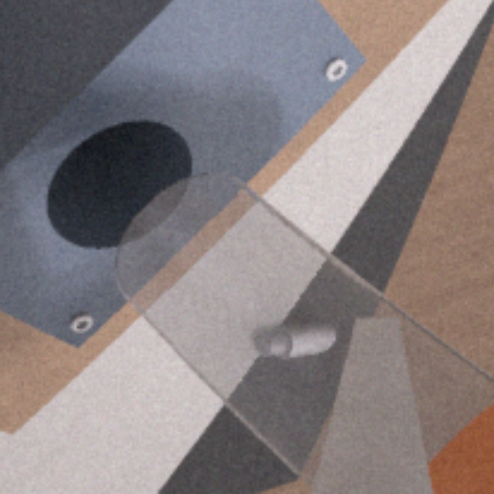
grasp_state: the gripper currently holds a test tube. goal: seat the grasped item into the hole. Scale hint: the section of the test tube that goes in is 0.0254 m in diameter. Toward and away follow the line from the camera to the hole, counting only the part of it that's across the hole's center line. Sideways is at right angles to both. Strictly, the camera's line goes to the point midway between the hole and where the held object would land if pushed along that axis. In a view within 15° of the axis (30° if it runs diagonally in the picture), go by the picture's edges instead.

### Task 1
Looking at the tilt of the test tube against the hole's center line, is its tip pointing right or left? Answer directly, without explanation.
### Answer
Left

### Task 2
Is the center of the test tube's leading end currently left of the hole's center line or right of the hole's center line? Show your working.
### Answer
Tip at [182, 238], hole at [121, 187]
Gap along the axis ≈ 15.6 mm
Pushed straight in, it lands at [137, 179]
Its miss has a component of 17.2 px right
Scale that way ≈ 6.04 px/mm
Offset = 17.2 / 6.04 = 2.8 mm
Answer: Right

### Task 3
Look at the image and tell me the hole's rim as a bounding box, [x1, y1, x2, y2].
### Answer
[46, 120, 192, 248]

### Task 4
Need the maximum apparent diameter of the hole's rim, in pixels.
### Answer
158

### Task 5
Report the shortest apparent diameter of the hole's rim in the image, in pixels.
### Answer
112

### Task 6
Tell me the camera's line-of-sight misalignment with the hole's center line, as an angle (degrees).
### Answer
46

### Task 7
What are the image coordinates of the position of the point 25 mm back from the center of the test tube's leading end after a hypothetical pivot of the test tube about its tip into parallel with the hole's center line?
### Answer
[273, 347]
